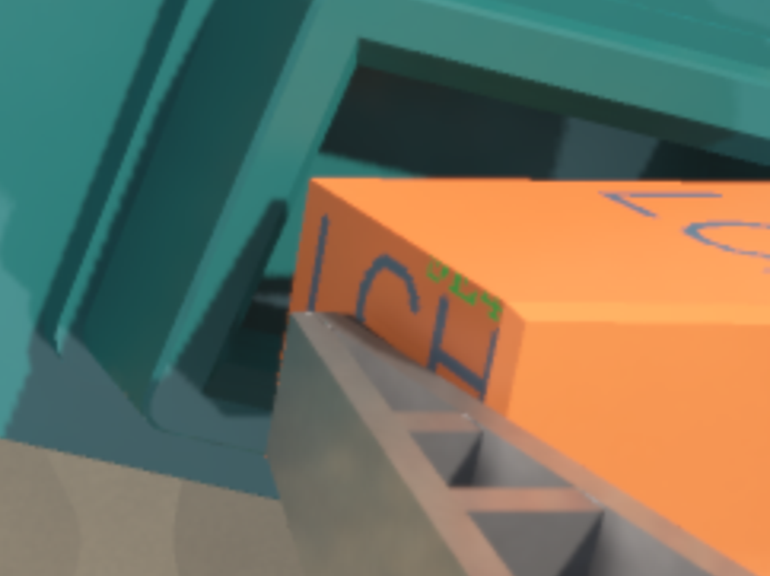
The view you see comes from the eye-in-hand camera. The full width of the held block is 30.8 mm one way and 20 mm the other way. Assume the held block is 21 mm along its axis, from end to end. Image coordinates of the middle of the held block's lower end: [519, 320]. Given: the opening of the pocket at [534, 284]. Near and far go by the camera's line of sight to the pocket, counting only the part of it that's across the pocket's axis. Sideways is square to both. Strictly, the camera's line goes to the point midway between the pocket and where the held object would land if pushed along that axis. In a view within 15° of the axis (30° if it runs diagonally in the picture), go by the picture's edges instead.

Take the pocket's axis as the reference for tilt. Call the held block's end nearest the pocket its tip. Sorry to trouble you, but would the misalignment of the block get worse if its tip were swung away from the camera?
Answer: Yes

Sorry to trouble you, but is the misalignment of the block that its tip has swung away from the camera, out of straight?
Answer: Yes

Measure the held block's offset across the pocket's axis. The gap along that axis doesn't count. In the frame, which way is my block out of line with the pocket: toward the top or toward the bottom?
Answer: bottom

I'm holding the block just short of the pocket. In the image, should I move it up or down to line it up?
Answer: up
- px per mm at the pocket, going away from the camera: 13.1
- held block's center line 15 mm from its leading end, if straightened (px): [703, 443]
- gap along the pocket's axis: 2 mm
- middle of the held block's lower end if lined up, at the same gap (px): [560, 300]
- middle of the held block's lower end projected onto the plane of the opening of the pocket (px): [493, 303]

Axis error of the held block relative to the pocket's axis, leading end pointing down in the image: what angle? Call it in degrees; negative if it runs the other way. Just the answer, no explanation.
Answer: 1

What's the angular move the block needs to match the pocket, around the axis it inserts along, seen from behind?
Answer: 14 degrees clockwise

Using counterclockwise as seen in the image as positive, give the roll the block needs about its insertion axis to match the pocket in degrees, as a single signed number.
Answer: -14

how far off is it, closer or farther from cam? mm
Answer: closer, 1 mm

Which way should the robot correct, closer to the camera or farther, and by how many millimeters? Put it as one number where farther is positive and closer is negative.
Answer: +1 mm
